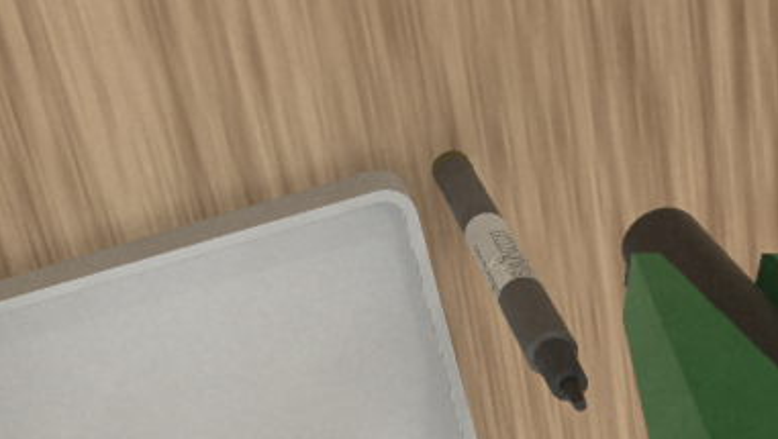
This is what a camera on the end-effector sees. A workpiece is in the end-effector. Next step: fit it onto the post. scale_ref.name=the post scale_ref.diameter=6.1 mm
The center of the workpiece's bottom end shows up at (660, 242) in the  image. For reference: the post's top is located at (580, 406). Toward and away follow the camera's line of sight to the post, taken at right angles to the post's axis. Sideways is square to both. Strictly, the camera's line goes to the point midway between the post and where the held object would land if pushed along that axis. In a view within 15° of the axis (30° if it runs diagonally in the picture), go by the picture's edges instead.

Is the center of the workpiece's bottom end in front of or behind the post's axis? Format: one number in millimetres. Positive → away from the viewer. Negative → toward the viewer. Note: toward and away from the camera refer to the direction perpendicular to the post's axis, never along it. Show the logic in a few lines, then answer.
Leading end at (660, 242), post at (580, 406)
Gap along the axis ≈ 3.1 mm
Pushed straight on, it lands at (652, 233)
Its miss has a component of 111.7 px toward the viewer
Scale that way ≈ 6.21 px/mm
Offset = 111.7 / 6.21 = 18.0 mm
=> -18.0

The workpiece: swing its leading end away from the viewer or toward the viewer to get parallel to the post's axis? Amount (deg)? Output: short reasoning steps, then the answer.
Leading end at (660, 242)
10 mm back along its center line: (689, 276)
If it were straight, that would be at (688, 274)
The difference has a component of 2.3 px away from the viewer
At about 6.91 px/mm, that's 2.3 / 6.91 = 0.3 mm
Its tail end leans asin(0.3 / 10) = 2° that way, so its leading end points toward the viewer
=> 2° away

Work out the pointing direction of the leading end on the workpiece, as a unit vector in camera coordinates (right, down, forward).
[-0.02, -0.44, 0.90]

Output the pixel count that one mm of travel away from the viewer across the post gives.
5.9

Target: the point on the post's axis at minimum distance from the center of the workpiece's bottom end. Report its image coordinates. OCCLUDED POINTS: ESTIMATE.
(586, 417)

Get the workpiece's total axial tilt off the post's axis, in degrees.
2
